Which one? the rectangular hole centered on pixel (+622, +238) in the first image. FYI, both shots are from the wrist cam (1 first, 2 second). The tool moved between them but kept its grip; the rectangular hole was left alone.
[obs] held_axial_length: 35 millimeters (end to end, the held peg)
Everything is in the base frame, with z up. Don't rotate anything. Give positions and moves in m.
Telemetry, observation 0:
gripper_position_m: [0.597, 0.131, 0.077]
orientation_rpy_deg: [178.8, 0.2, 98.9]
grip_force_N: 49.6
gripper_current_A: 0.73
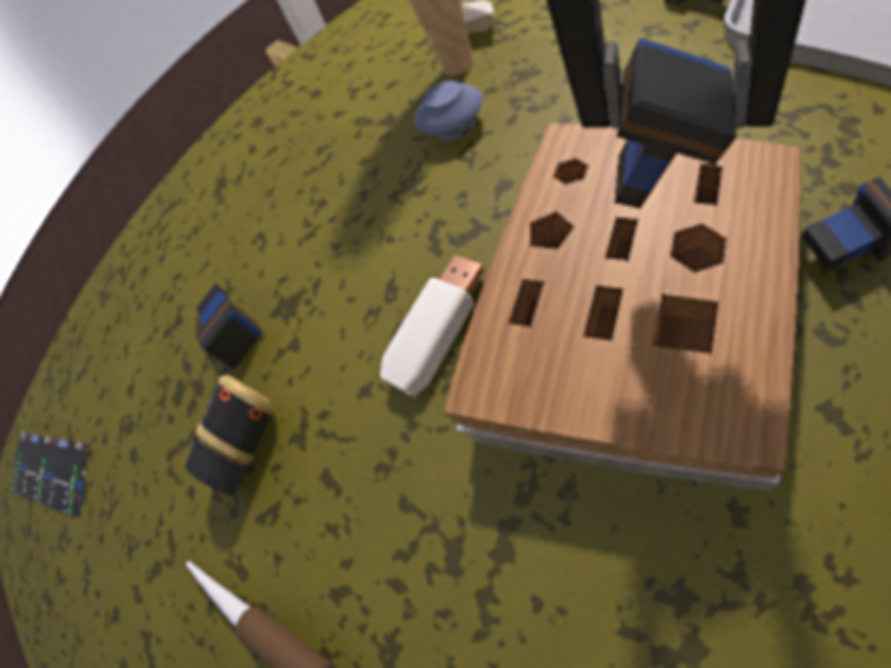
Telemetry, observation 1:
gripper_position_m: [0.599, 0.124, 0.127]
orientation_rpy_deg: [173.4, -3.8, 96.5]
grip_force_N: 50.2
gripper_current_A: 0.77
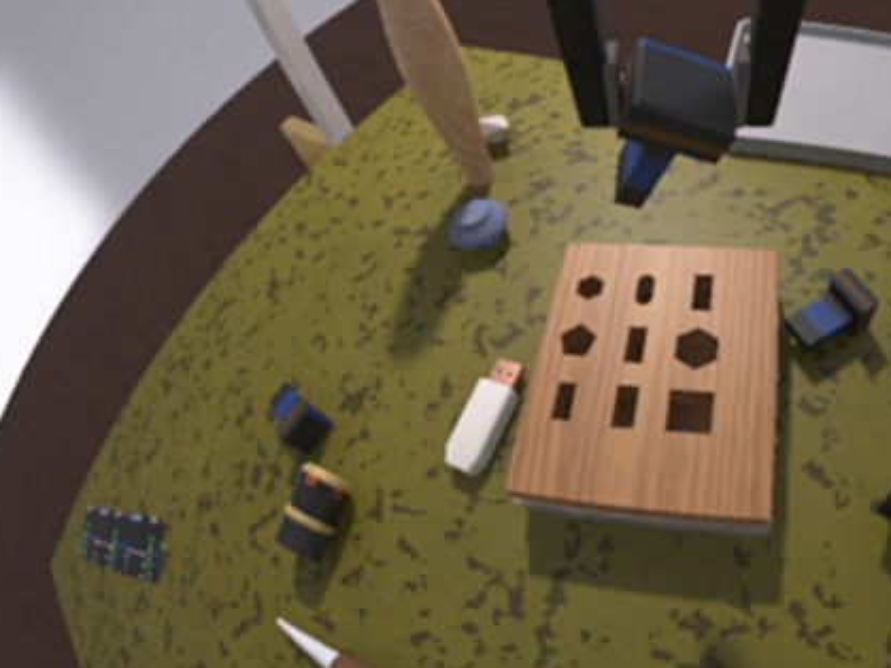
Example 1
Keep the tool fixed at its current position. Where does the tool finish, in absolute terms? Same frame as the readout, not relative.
[0.599, 0.124, 0.127]
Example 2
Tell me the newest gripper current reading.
0.77 A
